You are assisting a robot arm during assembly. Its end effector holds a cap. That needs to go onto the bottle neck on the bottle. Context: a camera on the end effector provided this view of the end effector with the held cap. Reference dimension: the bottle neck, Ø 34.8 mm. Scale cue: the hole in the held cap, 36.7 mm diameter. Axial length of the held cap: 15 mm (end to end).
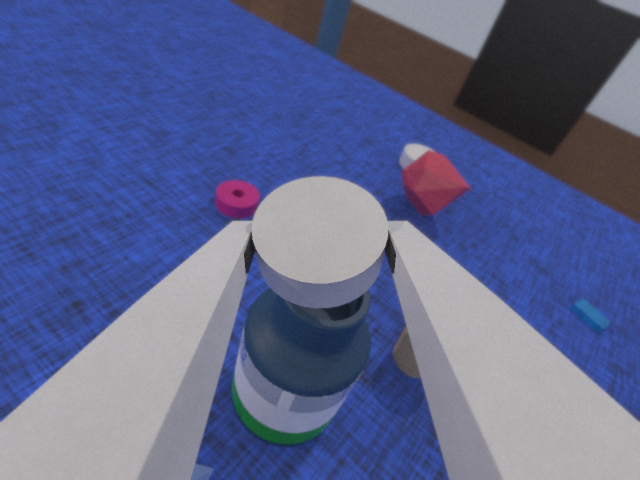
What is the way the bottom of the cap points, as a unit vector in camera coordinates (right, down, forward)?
[0.00, 0.60, 0.80]

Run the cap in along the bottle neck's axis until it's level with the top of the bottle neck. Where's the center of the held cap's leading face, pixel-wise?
[304, 295]

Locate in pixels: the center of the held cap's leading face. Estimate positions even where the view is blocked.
[320, 252]

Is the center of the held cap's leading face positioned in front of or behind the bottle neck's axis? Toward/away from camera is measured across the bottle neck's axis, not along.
In front

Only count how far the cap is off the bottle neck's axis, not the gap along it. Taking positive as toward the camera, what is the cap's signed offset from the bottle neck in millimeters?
+7 mm

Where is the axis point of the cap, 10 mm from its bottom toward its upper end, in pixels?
[320, 233]

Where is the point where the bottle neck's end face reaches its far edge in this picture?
[337, 259]

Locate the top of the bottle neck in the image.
[326, 288]

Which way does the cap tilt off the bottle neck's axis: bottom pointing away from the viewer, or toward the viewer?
Away

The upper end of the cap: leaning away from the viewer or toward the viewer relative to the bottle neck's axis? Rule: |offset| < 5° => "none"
Toward

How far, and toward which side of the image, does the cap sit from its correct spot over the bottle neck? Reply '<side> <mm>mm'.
left 7mm

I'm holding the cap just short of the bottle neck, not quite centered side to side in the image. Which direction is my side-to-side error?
Leftward.

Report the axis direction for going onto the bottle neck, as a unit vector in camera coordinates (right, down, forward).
[-0.24, 0.71, 0.66]

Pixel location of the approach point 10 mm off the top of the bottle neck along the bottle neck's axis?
[334, 271]

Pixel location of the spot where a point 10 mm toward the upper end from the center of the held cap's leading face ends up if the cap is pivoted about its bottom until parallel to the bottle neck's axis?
[327, 230]
